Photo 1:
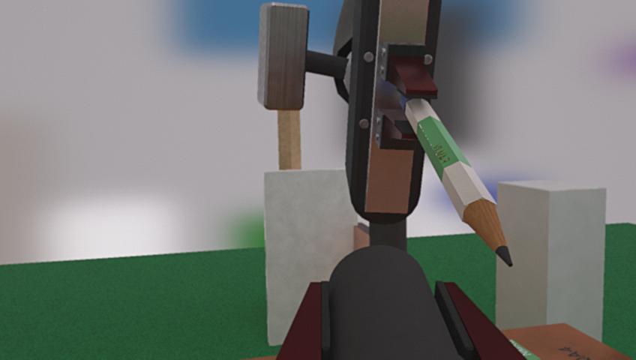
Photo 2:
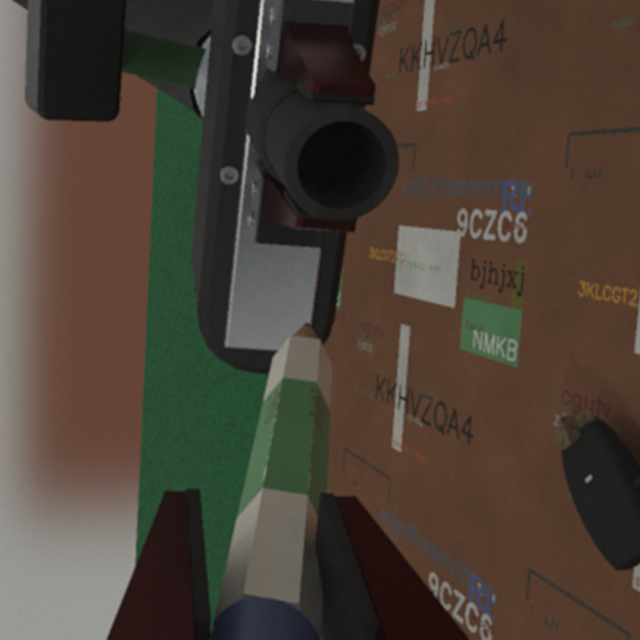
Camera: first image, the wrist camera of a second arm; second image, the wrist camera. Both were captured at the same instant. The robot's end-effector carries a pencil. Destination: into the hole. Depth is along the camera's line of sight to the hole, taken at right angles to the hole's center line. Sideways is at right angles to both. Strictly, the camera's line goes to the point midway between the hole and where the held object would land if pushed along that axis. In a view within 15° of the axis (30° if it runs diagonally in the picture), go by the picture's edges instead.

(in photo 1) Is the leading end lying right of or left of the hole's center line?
Right
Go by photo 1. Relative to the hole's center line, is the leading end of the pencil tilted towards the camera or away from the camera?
Away
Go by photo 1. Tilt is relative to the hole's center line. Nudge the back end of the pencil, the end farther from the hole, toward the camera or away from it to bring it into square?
Away from it
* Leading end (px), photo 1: [510, 265]
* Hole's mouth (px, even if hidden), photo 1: [377, 289]
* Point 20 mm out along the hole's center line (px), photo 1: [368, 249]
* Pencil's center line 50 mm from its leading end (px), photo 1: [450, 165]
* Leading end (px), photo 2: [307, 325]
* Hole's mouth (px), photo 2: [341, 165]
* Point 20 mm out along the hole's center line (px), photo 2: [363, 186]
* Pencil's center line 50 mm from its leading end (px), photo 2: [294, 424]
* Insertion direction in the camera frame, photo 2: [0.01, -0.30, 0.95]
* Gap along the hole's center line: 4.6 mm
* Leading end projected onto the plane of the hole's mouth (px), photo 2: [303, 317]
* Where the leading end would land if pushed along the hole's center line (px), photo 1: [518, 275]
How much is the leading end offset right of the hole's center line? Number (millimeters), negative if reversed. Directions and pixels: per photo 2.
-5.7
